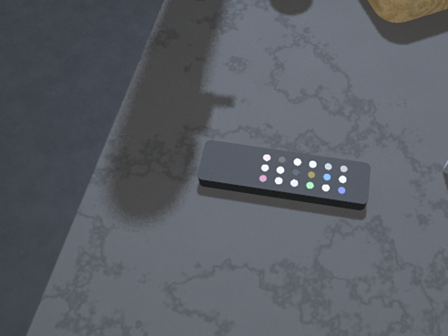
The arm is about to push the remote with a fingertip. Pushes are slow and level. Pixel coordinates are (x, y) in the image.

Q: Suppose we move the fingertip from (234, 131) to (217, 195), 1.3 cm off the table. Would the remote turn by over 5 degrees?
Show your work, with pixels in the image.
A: In the image, it goes mostly down.
The center of mass is at (283, 174).
The push's line passes left of the center of mass.
Pushing down, left of the center of mass, turns it counterclockwise.
Answer: Yes.
